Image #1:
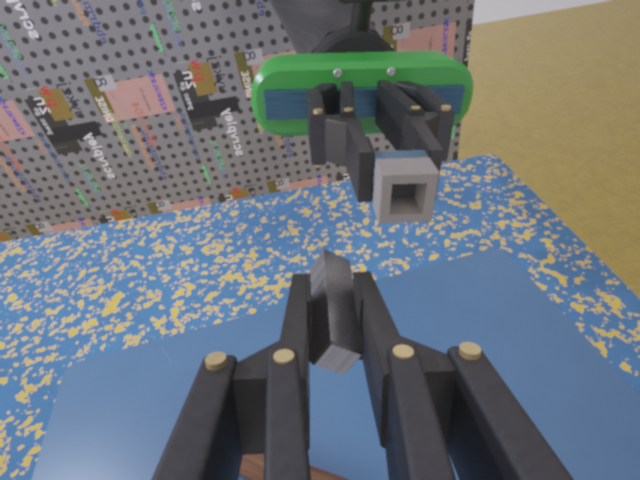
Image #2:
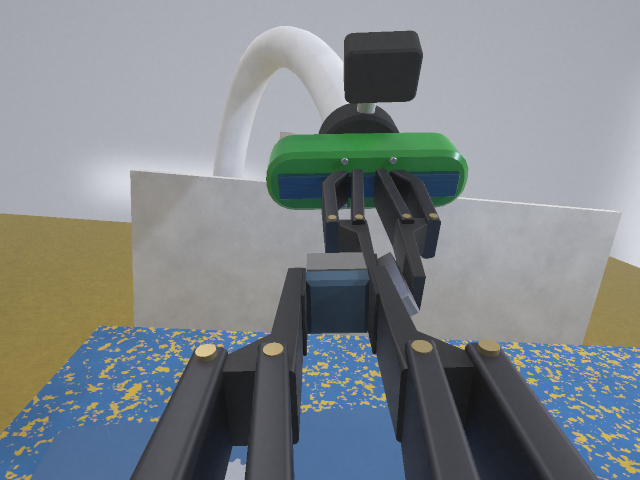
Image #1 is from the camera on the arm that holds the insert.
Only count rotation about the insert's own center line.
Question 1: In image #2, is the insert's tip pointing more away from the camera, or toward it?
toward

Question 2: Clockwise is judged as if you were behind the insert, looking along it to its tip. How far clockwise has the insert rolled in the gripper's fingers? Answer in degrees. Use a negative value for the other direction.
30
